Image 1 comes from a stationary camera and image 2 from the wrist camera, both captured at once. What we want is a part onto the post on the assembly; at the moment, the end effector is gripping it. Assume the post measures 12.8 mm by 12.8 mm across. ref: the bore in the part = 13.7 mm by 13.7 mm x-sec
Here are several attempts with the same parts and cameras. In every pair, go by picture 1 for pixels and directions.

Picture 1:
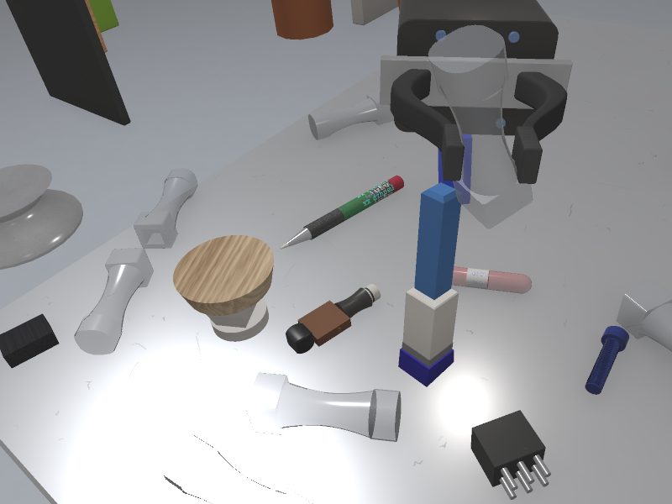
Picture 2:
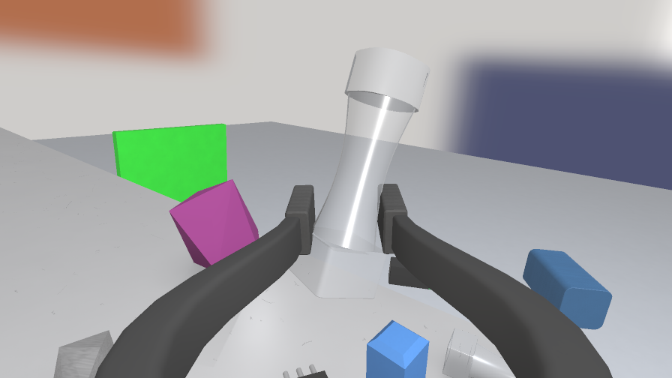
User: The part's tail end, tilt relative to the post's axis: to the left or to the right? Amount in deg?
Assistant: 14 degrees left

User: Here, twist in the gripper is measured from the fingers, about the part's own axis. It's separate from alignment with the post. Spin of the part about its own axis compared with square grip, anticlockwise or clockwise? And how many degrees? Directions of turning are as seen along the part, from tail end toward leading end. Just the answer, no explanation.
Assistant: 33 degrees anticlockwise

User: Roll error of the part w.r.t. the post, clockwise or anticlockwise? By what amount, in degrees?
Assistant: 18 degrees clockwise

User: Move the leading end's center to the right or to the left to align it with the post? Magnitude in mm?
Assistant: 22.1 mm left

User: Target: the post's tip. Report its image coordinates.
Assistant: [442, 189]

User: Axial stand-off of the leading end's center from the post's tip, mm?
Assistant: 5.5 mm

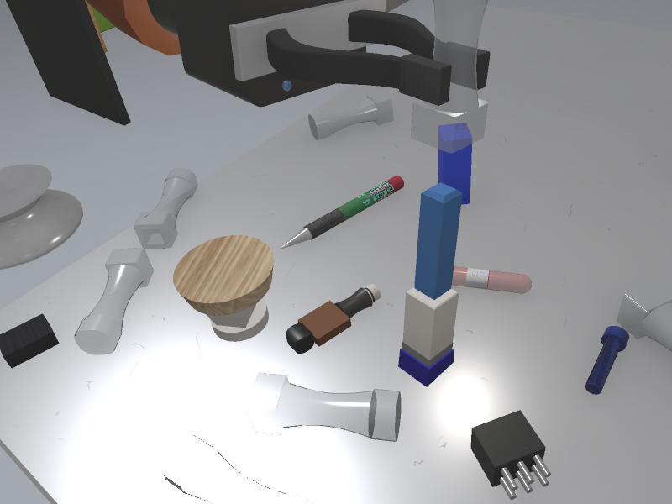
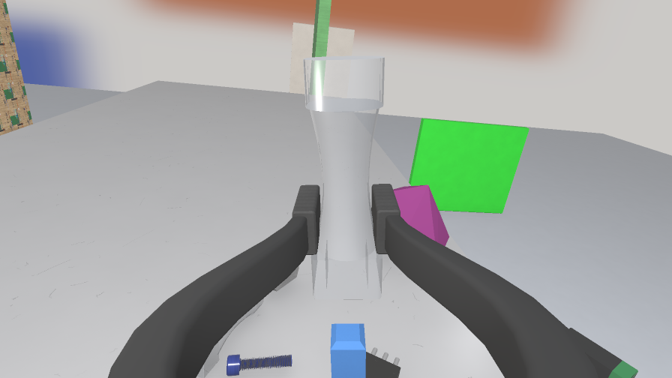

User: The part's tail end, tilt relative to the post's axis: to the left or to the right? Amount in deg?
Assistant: 0 degrees

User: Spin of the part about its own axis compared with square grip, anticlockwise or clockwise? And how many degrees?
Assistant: 0 degrees

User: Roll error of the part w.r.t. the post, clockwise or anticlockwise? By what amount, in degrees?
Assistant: 0 degrees

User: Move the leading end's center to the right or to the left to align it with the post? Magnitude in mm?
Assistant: 0.0 mm

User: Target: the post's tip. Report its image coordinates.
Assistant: [442, 189]

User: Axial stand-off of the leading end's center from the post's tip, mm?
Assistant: 24.3 mm

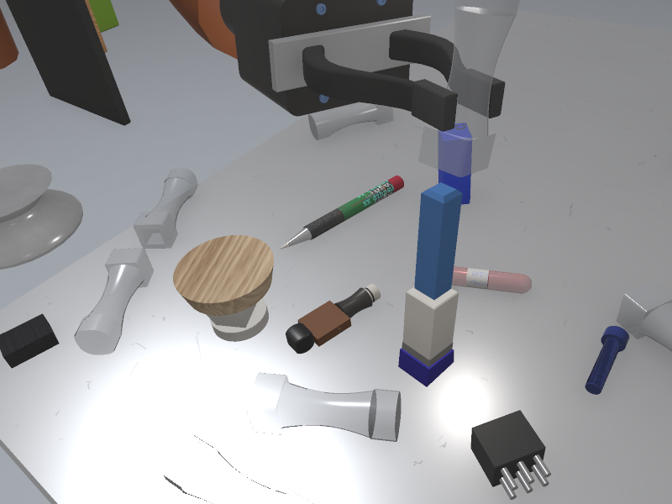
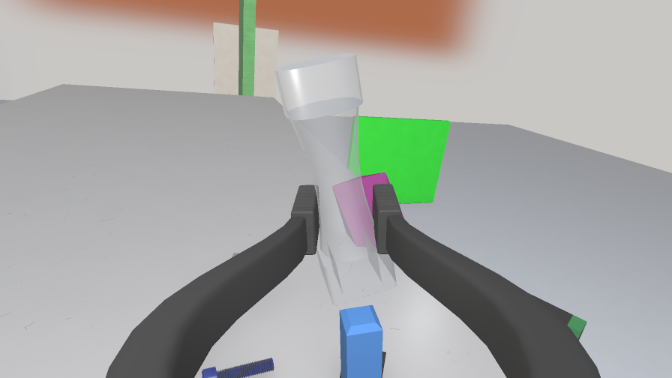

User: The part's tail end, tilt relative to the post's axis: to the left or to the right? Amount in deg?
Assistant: 5 degrees right

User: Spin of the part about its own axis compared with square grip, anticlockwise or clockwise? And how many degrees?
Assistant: 15 degrees anticlockwise

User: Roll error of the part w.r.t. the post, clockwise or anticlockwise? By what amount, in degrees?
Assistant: 3 degrees anticlockwise

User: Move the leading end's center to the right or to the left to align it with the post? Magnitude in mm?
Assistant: 3.6 mm left

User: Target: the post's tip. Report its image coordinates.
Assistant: [442, 189]

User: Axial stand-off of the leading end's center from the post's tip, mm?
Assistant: 13.5 mm
